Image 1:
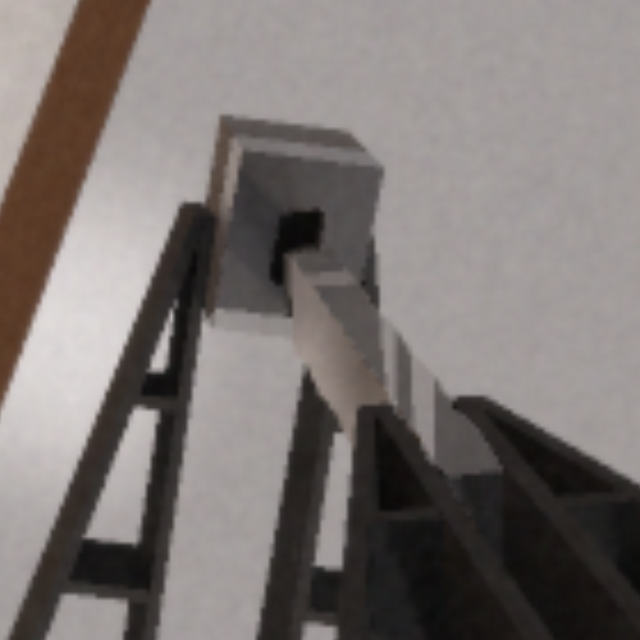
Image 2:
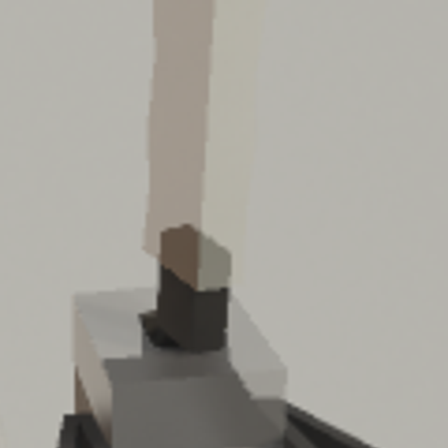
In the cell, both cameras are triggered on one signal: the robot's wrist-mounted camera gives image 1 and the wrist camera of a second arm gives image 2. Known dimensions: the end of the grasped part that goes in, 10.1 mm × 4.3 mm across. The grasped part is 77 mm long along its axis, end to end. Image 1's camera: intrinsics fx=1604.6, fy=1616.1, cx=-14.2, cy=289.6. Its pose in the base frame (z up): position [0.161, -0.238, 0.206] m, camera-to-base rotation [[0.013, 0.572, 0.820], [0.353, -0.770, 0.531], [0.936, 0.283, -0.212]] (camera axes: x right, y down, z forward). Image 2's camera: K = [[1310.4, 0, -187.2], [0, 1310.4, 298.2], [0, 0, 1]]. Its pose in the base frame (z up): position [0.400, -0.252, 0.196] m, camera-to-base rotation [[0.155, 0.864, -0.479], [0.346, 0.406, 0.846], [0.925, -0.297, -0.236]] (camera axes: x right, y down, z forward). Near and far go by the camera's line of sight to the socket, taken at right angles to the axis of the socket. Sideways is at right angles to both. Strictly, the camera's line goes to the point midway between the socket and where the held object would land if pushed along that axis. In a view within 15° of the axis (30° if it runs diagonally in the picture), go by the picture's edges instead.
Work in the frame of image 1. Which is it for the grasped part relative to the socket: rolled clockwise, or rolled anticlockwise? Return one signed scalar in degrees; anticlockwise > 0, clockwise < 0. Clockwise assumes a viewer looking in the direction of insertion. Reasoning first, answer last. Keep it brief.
Across its tip, its midline runs from (284, 282) to (314, 278)
Matched to the socket, that would run from (284, 278) to (314, 282)
So it's rolled about 13° anticlockwise
So: +13
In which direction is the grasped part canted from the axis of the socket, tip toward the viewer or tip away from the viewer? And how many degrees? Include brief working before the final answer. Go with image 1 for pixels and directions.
If it were straight, the grasped part would be seen about 20° from end-on
It's seen about 21° from end-on
Its rear end leans 21 - 20 = 1° away from the viewer, so its tip points toward the viewer
So: Toward, 1°
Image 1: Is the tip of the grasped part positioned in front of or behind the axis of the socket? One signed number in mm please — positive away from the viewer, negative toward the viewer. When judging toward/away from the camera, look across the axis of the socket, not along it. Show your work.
Image 1: tip at (299, 280), socket at (296, 249)
Image 2: tip at (188, 335), socket at (171, 328)
Let g be the gap along the axis, d the offset away from image 1's camera, and s the offset to the right in image 1
s ≈ -1.7 mm
In image 1 it looks 3.8 mm out along the axis: 0.32 g + 0.95 d + 0.01 s = 3.8
In image 2 it looks -0.8 mm out along the axis: 0.9 g - 0.26 d + 0.34 s = -0.8
Solving: g = 0.8 mm, d = 3.7 mm
So: +3.7
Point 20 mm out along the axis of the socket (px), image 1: (323, 294)
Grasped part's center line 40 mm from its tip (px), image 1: (373, 388)
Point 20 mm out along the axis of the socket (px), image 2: (171, 168)
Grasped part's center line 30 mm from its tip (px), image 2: (202, 80)
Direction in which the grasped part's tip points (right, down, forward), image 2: [0.06, 0.91, 0.40]
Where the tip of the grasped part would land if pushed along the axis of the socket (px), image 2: (187, 342)
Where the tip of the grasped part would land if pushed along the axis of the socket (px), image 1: (298, 278)
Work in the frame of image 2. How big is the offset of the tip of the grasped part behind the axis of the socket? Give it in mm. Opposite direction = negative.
-3.6
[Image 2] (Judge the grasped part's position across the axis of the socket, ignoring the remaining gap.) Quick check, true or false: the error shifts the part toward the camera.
True
